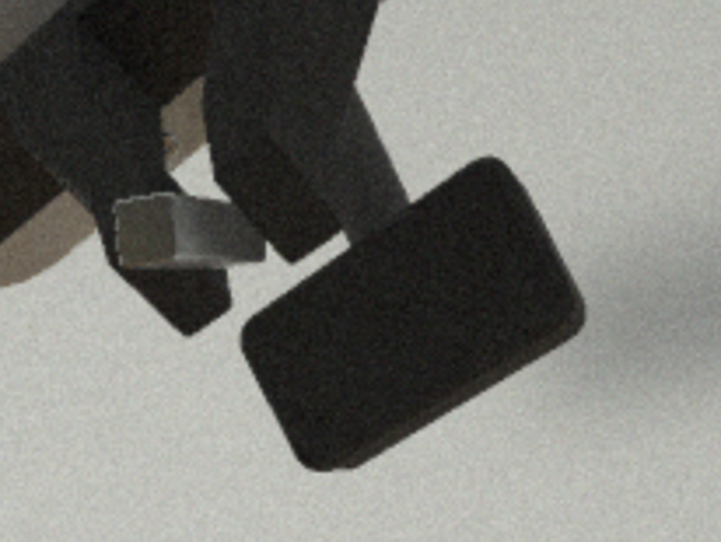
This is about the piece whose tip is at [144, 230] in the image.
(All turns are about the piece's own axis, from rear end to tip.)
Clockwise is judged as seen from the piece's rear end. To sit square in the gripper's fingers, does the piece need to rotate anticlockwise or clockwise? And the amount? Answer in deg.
26° clockwise
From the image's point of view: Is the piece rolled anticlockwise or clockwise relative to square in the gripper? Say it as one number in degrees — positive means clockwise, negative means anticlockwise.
26
